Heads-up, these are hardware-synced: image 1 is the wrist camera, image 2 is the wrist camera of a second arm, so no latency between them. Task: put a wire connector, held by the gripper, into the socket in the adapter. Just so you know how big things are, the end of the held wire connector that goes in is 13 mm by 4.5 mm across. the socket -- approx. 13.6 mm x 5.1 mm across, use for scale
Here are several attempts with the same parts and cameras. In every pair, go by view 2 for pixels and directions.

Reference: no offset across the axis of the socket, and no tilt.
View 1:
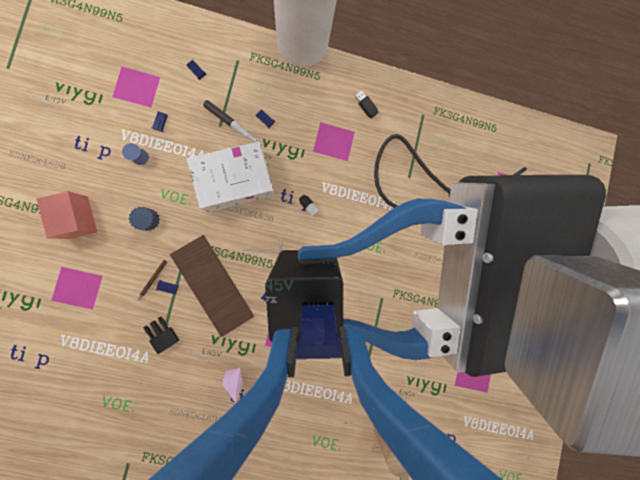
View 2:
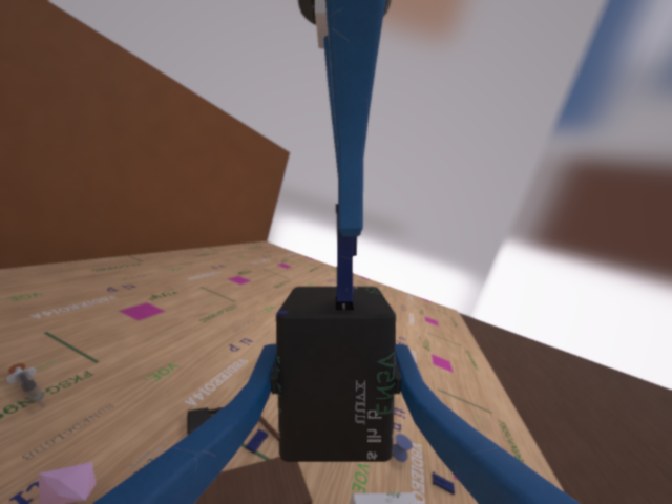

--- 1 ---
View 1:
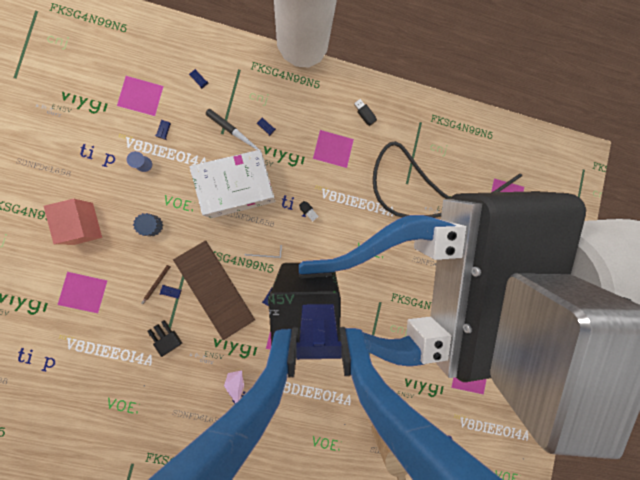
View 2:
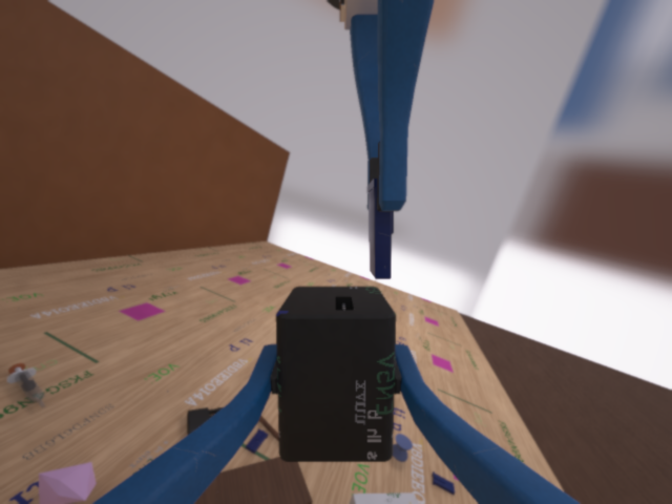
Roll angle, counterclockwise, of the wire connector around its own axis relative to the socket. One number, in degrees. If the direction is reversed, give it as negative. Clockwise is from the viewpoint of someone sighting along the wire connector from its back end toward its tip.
0
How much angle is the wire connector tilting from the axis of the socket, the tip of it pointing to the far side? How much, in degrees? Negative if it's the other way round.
0
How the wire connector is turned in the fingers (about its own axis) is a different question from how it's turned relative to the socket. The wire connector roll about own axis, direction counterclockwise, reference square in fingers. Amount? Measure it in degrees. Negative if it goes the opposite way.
0
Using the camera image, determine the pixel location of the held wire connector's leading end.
(379, 275)
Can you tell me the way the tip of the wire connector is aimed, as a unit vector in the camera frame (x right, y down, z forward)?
[0.02, 0.99, 0.10]
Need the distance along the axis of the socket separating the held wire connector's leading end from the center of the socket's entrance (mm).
8.3
